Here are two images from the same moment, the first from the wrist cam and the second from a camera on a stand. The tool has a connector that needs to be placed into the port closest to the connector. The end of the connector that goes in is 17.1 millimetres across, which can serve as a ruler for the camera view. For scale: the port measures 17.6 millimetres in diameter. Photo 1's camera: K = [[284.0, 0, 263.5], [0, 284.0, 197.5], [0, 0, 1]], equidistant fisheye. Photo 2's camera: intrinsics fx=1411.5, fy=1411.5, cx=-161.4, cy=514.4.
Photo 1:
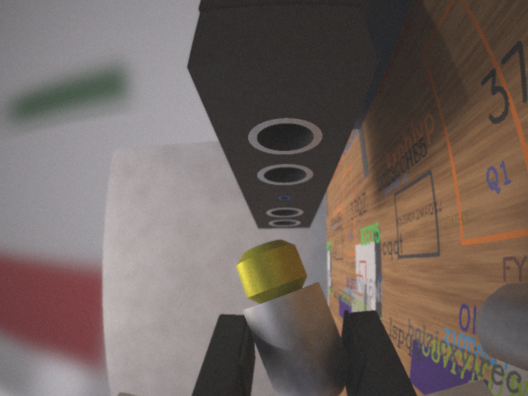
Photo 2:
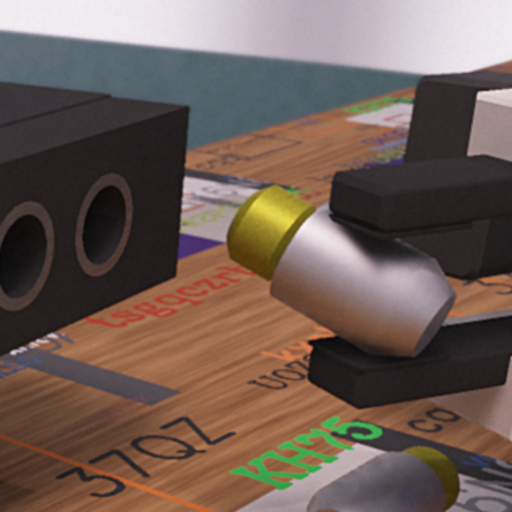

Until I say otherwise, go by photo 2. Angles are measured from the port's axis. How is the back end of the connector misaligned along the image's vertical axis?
Tilted down
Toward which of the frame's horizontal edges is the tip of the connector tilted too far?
Toward the top edge
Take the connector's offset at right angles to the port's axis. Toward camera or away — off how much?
2 mm toward the camera.
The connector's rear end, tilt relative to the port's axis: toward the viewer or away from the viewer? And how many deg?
away, 8 degrees
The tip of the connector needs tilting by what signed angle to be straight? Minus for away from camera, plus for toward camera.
-8°
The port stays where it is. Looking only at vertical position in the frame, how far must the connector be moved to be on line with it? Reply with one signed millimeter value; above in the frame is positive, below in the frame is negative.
-7 mm
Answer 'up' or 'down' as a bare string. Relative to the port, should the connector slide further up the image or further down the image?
down
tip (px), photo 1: [262, 248]
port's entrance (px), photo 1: [285, 138]
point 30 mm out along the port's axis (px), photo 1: [288, 235]
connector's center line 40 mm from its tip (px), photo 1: [314, 382]
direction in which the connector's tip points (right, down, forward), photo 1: [-0.34, -0.88, 0.33]
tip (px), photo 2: [243, 217]
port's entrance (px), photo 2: [104, 225]
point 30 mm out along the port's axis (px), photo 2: [226, 247]
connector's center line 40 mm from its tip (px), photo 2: [416, 315]
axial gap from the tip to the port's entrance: 3.3 cm
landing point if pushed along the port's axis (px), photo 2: [105, 194]
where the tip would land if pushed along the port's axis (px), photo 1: [262, 139]
